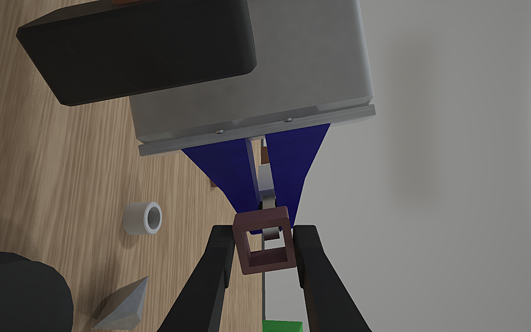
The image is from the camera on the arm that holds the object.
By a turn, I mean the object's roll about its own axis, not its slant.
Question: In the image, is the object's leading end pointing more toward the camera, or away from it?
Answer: away
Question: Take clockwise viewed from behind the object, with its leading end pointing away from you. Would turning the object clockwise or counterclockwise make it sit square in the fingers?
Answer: clockwise
